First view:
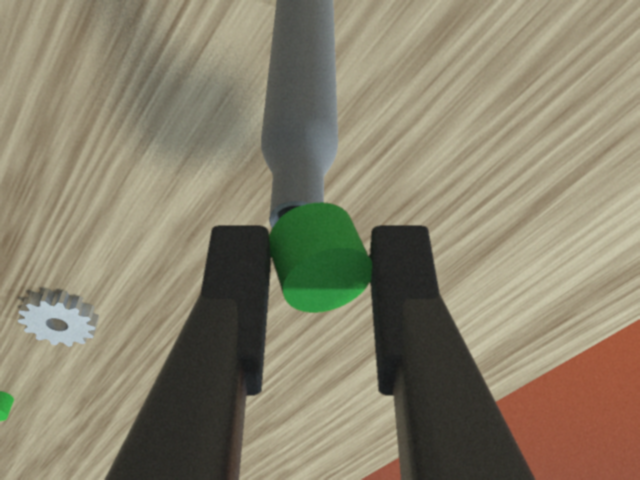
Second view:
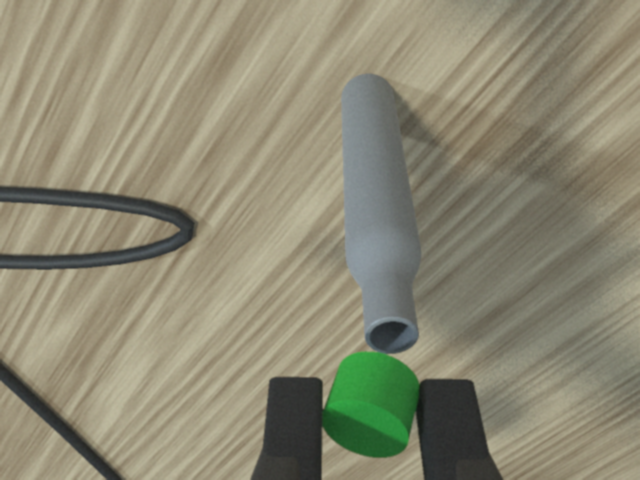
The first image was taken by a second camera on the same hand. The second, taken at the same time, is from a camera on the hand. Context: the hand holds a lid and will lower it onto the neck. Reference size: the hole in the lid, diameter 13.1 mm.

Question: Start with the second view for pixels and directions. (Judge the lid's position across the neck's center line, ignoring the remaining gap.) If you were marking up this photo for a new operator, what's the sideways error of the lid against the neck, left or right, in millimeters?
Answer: Left, 3.5 mm
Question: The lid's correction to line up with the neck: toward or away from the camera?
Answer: Toward
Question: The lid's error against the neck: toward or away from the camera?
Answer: Away
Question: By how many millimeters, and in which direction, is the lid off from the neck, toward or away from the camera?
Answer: 3.8 mm away from the camera
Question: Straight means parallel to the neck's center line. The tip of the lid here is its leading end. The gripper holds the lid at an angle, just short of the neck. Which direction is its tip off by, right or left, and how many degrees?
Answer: Right, 16.1 degrees
